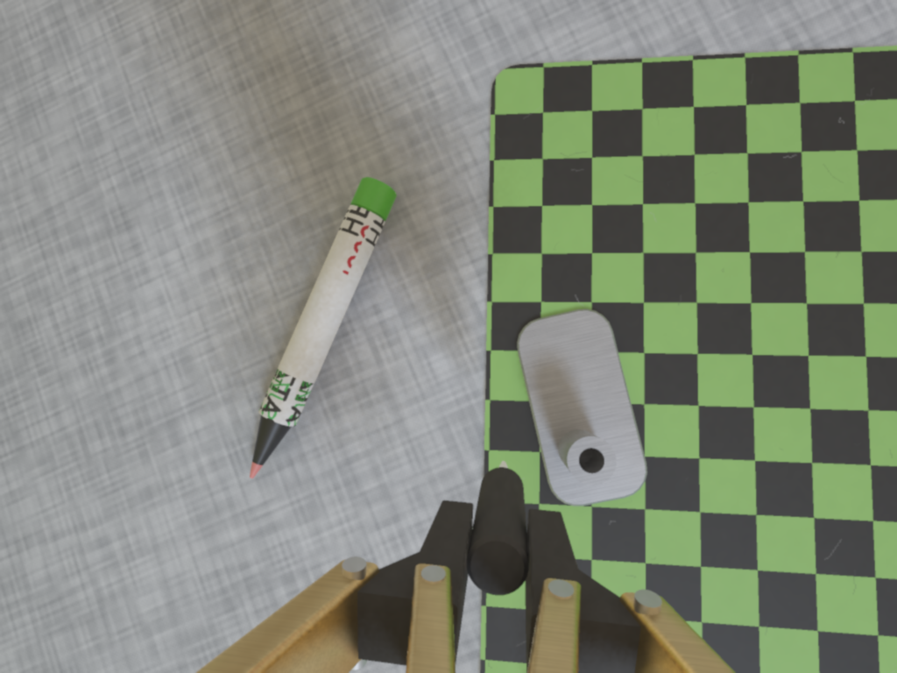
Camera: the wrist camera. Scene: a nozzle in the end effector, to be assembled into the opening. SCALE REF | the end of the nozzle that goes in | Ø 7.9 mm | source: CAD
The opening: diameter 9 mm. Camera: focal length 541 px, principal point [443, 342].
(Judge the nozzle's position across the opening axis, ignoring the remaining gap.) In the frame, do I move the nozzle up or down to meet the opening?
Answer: up
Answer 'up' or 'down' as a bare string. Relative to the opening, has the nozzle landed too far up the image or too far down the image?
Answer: down
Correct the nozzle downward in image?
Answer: No
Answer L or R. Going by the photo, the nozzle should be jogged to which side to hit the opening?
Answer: R
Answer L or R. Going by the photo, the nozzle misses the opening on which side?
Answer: L
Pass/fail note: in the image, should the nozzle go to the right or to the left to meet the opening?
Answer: To the right
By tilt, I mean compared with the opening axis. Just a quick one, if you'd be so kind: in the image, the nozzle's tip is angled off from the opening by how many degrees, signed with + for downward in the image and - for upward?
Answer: -7.6°
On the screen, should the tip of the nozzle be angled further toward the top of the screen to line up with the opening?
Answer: No
